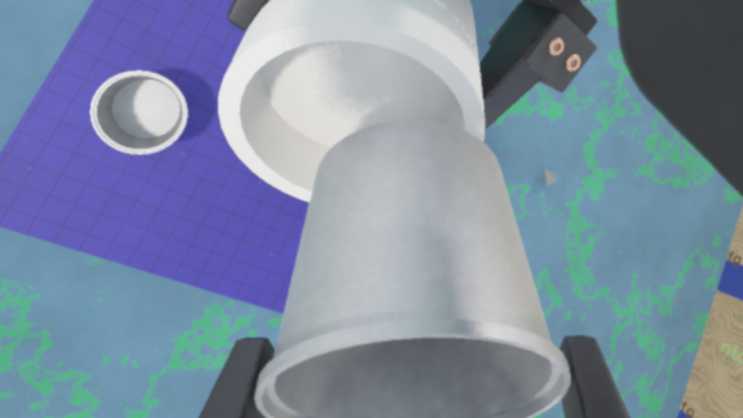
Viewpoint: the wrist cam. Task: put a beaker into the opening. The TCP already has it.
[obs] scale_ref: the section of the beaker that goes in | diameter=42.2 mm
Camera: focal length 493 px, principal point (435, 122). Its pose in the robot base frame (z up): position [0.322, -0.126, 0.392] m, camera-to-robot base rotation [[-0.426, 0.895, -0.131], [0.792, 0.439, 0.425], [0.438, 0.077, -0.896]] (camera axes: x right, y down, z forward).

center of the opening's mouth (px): (354, 133)
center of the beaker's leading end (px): (409, 186)
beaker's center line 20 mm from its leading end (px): (411, 265)
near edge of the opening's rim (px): (358, 41)
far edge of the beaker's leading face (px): (400, 238)
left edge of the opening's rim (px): (240, 121)
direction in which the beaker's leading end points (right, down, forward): [-0.06, -0.69, 0.72]
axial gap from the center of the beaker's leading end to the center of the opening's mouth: 12.0 mm
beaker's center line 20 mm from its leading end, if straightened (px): (405, 265)
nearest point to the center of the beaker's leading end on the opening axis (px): (348, 171)
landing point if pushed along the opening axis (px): (411, 148)
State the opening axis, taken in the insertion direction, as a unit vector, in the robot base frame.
[-0.71, 0.00, -0.70]
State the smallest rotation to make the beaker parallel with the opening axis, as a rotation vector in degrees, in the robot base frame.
[2, 2, -2]
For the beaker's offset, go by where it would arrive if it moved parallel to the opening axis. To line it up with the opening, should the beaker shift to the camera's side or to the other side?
the camera's side
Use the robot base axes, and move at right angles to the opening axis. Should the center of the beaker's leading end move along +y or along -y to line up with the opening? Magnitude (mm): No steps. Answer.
13.7 mm -y
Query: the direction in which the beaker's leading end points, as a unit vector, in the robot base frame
[-0.68, -0.05, -0.73]
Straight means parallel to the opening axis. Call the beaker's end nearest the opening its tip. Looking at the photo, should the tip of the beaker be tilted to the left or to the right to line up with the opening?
To the right.
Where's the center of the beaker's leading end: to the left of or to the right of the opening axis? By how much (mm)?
14.0 mm right
